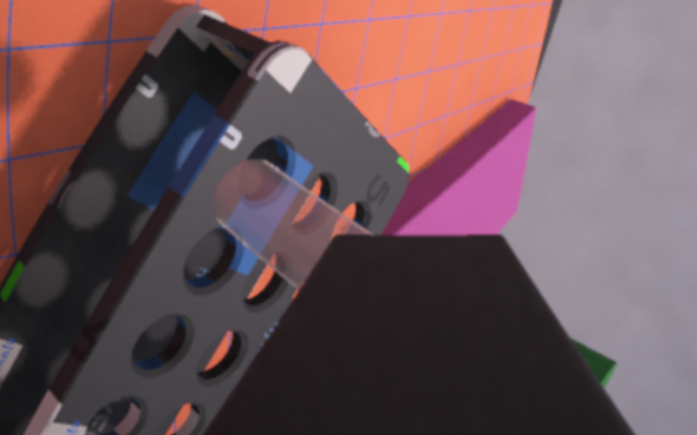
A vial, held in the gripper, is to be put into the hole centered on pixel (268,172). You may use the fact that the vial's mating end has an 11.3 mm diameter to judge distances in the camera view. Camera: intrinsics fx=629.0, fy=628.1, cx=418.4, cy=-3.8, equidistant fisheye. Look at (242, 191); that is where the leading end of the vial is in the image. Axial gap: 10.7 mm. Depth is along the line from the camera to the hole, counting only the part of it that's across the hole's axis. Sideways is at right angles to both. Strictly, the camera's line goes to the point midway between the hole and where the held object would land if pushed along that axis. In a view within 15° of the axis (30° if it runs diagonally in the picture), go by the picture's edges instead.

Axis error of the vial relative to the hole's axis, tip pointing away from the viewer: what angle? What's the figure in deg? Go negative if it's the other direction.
1.8

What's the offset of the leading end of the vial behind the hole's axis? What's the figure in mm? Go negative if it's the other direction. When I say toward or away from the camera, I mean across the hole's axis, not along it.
-17.3

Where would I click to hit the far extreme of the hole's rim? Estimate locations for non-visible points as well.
(285, 183)

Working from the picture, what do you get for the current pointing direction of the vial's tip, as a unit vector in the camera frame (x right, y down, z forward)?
[-0.77, -0.30, 0.56]

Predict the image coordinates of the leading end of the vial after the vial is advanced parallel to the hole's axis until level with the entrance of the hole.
(195, 160)
